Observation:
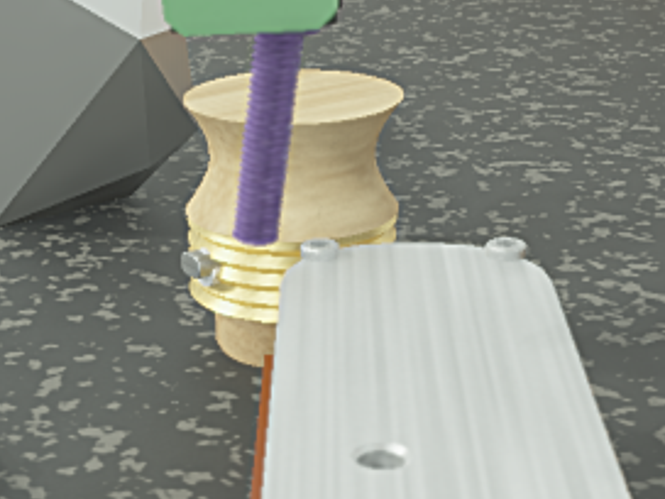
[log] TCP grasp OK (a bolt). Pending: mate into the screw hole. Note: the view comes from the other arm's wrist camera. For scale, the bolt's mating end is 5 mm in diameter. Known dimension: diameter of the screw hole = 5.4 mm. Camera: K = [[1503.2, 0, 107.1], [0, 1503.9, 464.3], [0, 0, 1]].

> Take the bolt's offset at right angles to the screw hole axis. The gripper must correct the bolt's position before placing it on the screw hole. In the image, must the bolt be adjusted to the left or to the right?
To the right

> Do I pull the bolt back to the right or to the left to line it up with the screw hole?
right

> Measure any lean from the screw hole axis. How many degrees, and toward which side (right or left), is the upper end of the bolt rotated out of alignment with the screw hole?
7° to the right

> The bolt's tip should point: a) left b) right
b

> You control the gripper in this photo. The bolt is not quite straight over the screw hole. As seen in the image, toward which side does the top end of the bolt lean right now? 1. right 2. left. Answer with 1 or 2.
1
